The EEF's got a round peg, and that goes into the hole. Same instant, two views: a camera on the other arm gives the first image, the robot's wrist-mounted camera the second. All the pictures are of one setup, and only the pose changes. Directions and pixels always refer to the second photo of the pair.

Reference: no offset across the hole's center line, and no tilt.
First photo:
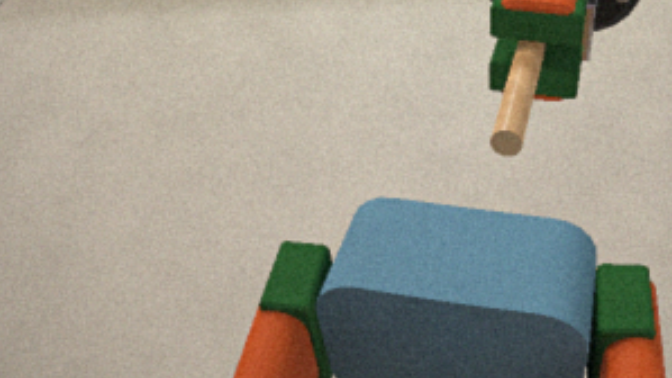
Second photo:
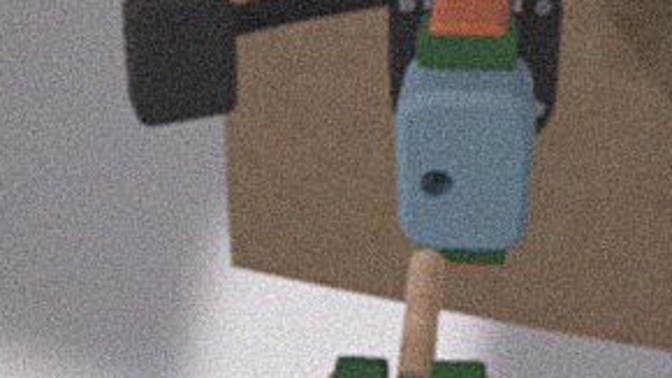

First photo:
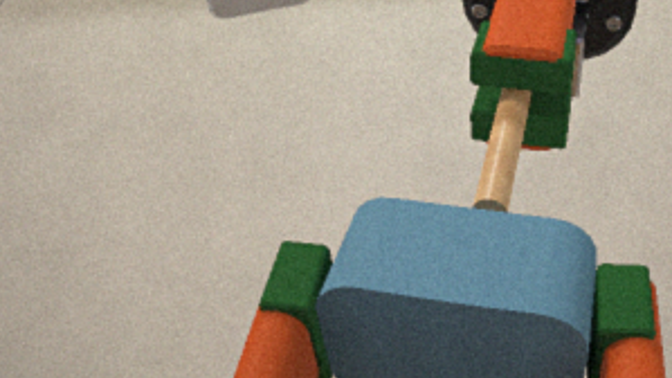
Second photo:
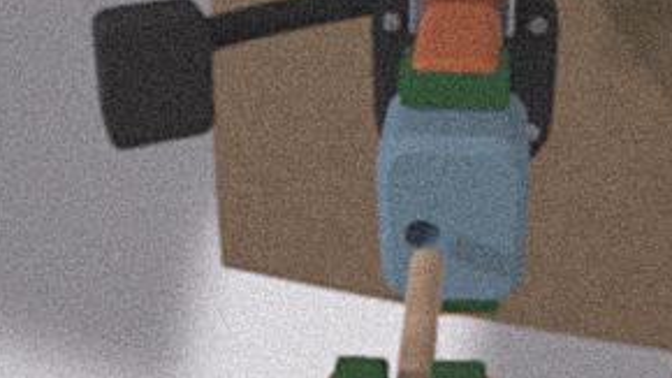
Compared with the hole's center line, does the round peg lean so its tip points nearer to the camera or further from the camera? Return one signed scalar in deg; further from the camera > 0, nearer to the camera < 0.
1.1
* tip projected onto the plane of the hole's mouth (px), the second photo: (430, 234)

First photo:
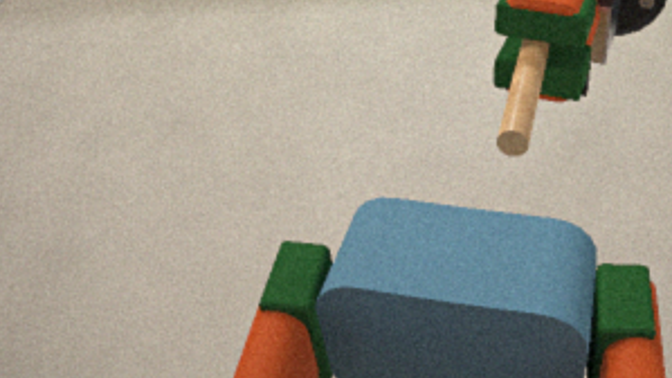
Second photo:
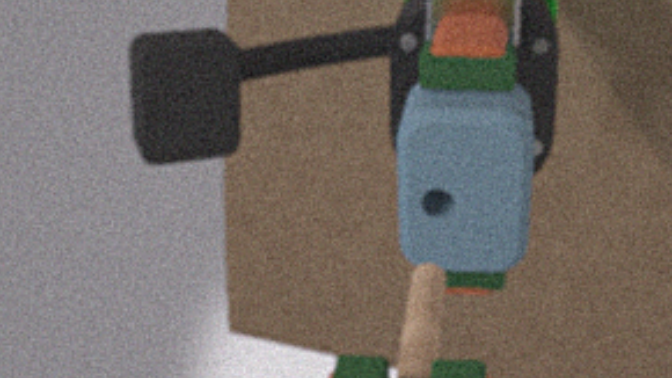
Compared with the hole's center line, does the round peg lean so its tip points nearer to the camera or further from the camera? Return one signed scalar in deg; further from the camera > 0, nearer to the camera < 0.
0.5
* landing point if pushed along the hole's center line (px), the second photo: (438, 208)

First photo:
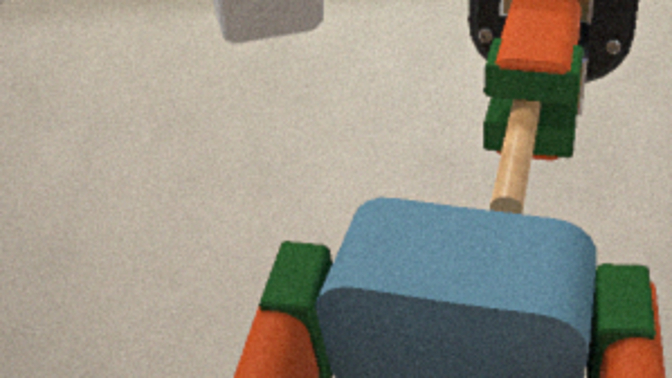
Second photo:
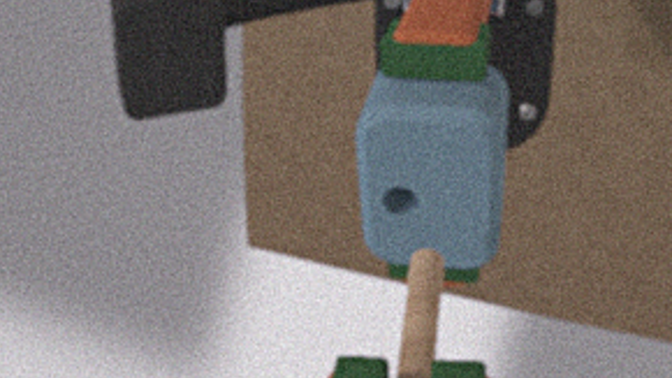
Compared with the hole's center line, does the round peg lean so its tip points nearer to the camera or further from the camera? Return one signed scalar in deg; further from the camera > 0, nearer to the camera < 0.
2.2
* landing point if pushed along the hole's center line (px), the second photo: (437, 210)

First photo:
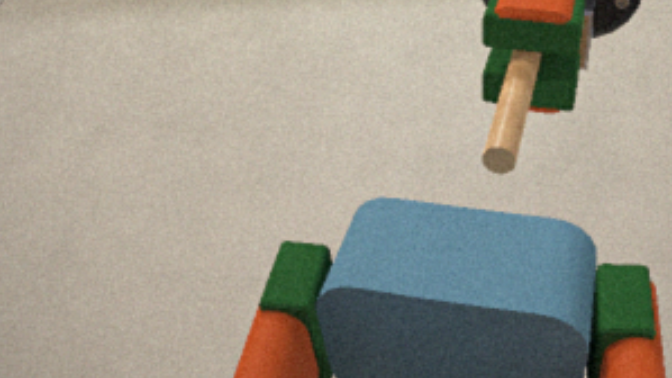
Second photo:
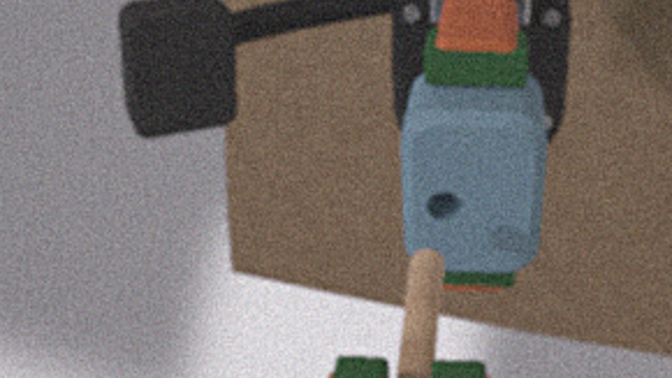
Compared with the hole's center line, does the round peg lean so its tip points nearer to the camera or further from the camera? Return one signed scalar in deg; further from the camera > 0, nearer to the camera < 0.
0.0
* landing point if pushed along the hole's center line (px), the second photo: (434, 205)

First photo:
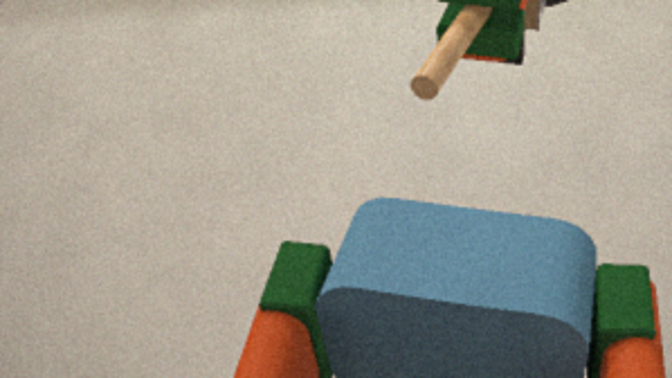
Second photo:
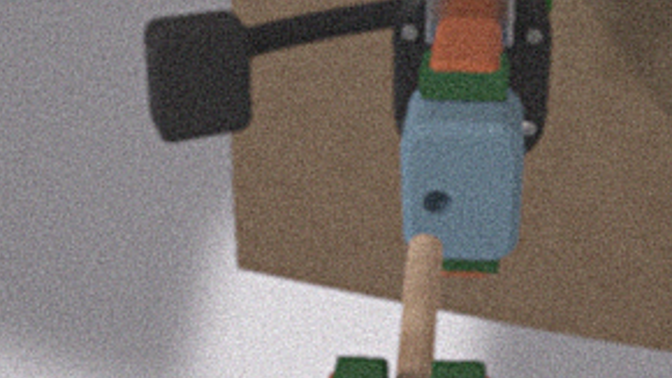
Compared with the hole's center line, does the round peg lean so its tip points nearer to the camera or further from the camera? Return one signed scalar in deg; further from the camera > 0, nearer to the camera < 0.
-6.7
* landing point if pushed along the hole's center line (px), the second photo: (440, 130)
